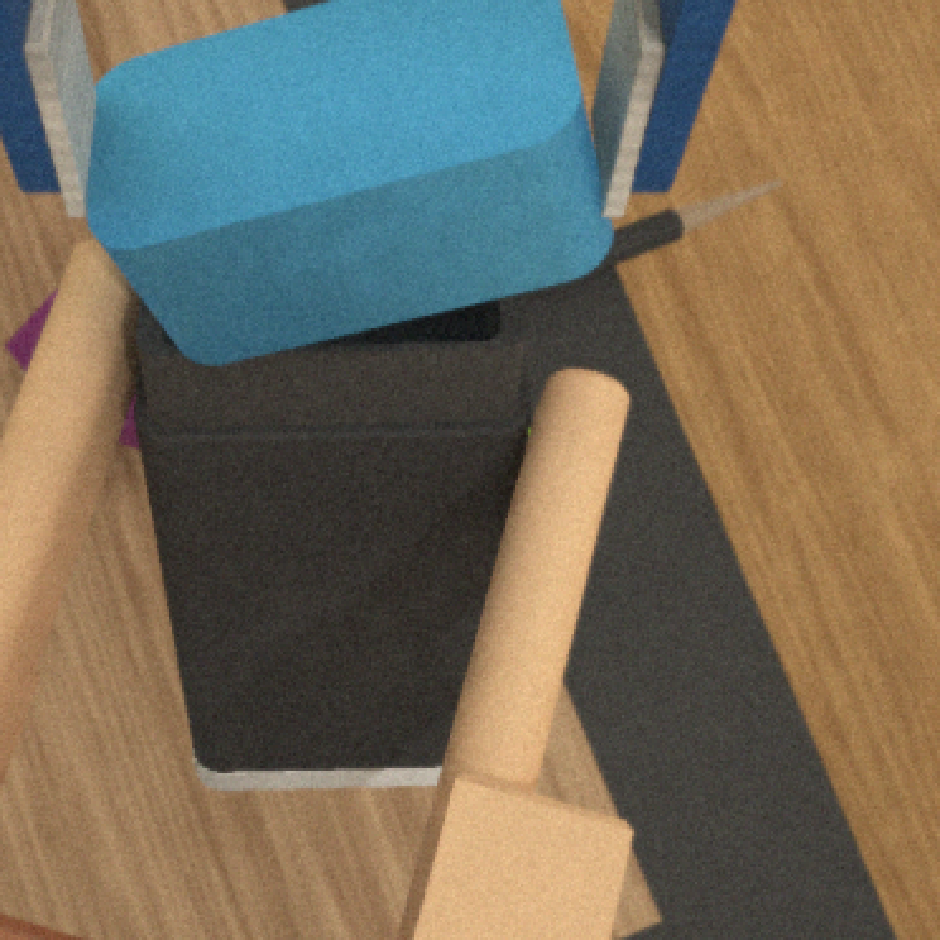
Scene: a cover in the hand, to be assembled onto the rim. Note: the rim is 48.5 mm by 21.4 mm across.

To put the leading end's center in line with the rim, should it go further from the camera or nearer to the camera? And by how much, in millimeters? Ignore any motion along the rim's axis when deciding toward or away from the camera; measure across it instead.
nearer, 0.3 mm

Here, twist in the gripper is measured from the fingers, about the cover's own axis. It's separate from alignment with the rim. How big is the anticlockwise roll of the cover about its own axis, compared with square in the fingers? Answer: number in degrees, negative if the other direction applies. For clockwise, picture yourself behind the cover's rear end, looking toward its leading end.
6

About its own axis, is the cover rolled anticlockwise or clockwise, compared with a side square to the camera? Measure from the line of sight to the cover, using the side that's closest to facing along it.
clockwise

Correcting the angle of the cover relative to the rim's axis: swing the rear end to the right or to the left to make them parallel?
right

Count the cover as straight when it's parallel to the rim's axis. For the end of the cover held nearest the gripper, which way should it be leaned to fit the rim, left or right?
right

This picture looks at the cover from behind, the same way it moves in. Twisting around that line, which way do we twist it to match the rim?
Clockwise.

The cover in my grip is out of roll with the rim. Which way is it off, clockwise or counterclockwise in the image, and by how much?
Counterclockwise, by 2°.

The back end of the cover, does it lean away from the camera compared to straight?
No

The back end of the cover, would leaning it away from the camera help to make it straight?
Yes

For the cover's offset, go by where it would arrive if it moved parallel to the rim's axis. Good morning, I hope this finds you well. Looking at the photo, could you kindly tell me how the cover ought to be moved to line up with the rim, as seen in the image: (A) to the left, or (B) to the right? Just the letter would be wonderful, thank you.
A

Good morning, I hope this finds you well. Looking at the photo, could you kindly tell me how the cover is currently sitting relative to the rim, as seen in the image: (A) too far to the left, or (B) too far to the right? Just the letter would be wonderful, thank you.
B
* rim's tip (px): (330, 291)
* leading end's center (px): (380, 232)
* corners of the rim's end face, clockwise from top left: (145, 238), (511, 230), (528, 347), (134, 356)
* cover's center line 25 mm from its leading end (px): (320, 101)
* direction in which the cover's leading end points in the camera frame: [0.28, 0.47, 0.84]
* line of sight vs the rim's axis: 46°
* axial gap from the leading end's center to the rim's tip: 9.8 mm
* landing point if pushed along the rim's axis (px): (379, 289)
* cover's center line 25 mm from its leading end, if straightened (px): (383, 62)
